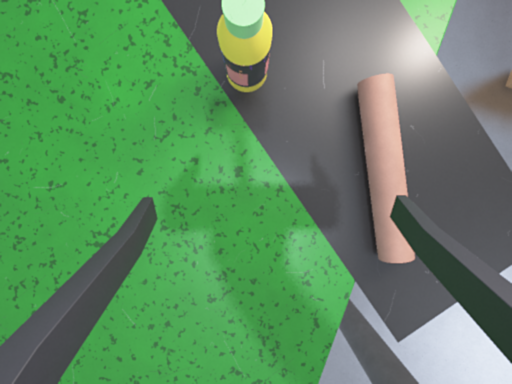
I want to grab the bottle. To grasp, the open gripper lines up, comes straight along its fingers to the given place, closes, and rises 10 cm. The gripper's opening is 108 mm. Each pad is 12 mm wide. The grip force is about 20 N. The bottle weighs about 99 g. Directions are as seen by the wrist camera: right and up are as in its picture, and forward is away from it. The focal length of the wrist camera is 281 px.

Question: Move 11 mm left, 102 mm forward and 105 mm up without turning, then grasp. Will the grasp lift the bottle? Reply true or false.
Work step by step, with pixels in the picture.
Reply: Open fingertips: (187, 72) and (319, 71)
Their height above the table: 71 mm
Way in: clear.
Between the pads: nothing. They close 1 mm to the side of it.
Answer: false

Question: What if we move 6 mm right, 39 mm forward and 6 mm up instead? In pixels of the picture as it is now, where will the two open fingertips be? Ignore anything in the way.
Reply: (189, 193) and (371, 192)

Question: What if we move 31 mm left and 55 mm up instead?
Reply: (86, 87) and (324, 86)
